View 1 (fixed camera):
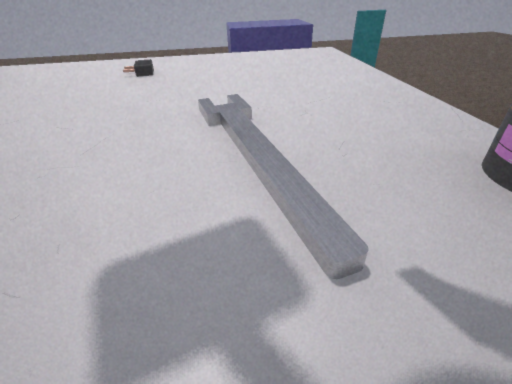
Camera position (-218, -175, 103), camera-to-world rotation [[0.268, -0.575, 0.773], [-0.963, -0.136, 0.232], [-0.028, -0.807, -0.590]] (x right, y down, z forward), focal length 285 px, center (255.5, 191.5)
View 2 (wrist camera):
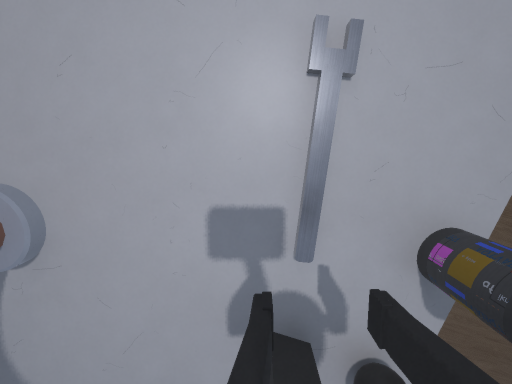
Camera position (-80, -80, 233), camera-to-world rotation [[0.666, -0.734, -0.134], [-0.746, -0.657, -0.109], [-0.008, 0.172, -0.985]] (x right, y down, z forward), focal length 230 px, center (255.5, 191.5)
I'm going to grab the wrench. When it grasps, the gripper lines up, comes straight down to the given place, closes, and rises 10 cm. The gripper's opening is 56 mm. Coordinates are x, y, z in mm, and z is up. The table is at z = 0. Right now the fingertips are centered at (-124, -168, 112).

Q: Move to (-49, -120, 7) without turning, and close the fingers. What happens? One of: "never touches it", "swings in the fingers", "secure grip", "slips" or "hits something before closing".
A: secure grip
